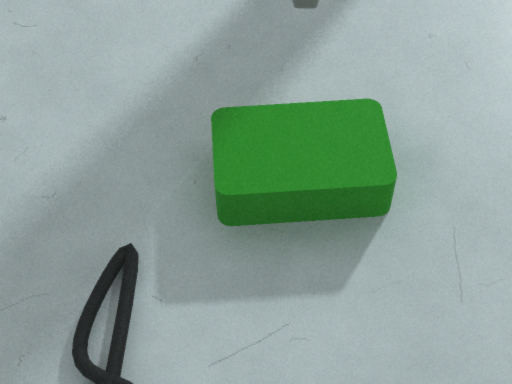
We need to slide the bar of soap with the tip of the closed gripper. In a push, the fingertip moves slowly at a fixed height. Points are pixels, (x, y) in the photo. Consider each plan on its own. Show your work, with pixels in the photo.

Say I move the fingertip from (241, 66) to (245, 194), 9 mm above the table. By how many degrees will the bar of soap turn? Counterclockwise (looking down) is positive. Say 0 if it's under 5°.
Center of mass: (300, 161)
Looking along the push, its line passes 25 mm right of the center of mass.
Pushing on the right turns it counterclockwise.
Answer: 49

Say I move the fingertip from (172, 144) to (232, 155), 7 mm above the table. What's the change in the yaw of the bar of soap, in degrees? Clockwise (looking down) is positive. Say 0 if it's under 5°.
Center of mass: (300, 161)
The line of the push goes through the center of mass.
That leaves almost no lever to turn it.
Answer: 0

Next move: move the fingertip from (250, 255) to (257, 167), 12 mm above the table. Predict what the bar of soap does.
Center of mass: (300, 161)
Looking along the push, its line passes 19 mm left of the center of mass.
Pushing on the left turns it clockwise.
Answer: It slides, and turns clockwise by about 30° (seen from above).
